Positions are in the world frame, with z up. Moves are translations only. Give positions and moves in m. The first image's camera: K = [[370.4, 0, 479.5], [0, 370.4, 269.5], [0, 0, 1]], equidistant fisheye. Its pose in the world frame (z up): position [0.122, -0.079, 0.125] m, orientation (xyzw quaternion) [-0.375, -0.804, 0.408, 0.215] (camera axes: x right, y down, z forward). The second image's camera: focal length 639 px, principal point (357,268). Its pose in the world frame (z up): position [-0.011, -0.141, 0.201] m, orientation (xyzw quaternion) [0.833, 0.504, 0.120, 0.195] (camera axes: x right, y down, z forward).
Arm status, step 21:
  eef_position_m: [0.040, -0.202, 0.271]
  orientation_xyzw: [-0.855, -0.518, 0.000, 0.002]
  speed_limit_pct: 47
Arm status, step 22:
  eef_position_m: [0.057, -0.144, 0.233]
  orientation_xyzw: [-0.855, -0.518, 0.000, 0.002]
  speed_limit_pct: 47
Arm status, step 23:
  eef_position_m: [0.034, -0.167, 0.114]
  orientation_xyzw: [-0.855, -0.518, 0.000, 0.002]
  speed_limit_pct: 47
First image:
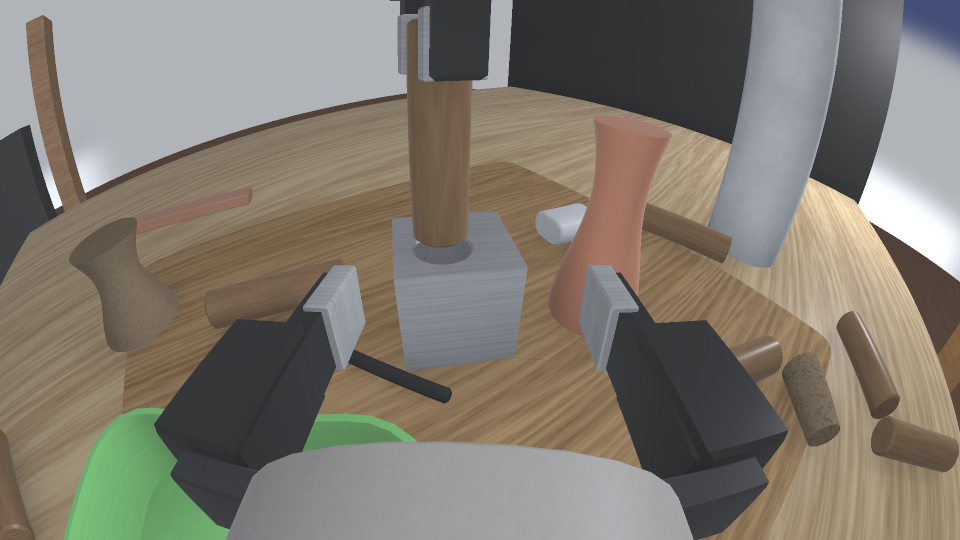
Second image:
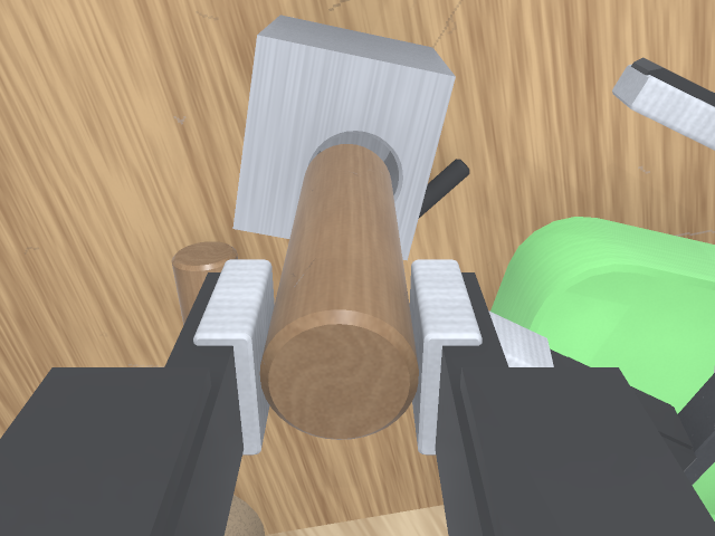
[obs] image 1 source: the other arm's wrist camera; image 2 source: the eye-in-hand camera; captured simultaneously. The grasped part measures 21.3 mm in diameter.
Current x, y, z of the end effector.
[0.034, -0.167, 0.114]
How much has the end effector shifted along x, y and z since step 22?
[-0.023, -0.023, -0.119]
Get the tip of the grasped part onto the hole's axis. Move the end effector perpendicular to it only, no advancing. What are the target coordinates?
[0.035, -0.165, 0.114]
